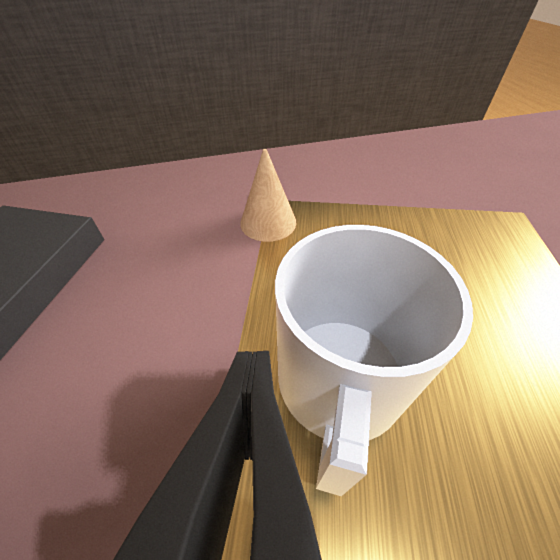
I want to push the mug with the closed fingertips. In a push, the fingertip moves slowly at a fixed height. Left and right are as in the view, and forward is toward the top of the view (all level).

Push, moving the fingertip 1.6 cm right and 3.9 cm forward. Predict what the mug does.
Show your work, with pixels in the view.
The push goes from (254, 378) to (292, 299).
In the view, it goes mostly up.
The center of mass is at (349, 354). Projected to the push's height, it's at (363, 314).
The push's line passes left of the center of mass.
Pushing up, left of the center of mass, turns it clockwise.
Answer: It slides, and turns clockwise by about 25° (seen from above).
